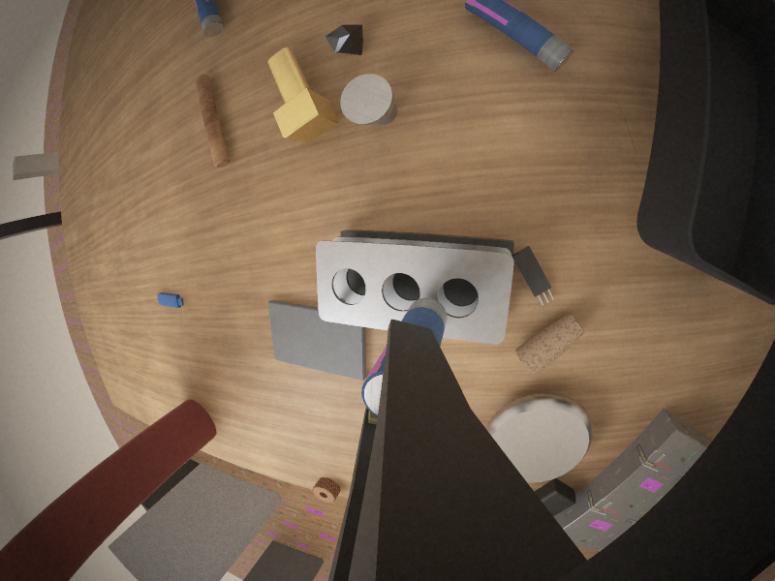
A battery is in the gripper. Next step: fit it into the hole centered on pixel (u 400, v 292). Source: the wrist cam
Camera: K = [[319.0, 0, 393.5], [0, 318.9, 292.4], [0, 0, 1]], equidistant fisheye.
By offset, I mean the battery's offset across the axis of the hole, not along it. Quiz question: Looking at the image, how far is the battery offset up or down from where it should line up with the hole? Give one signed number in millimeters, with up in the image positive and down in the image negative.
-8.1 mm

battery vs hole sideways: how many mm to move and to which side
15.0 mm, left

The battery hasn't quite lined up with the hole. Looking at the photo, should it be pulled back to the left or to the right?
It should be pulled back to the left.

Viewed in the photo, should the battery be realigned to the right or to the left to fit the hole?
Left
